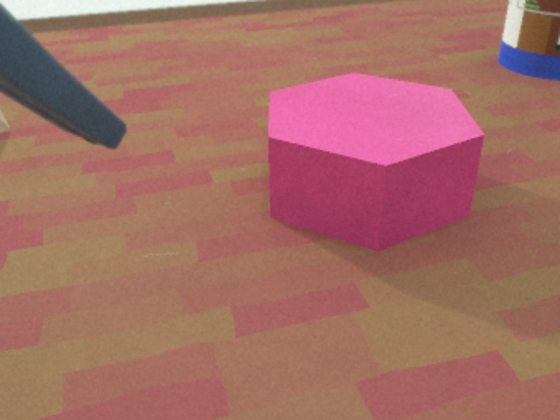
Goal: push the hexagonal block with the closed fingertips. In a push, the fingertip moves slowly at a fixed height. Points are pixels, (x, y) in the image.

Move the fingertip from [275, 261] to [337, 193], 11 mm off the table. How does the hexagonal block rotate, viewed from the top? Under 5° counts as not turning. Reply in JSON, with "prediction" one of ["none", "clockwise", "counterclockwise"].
{"prediction": "none"}
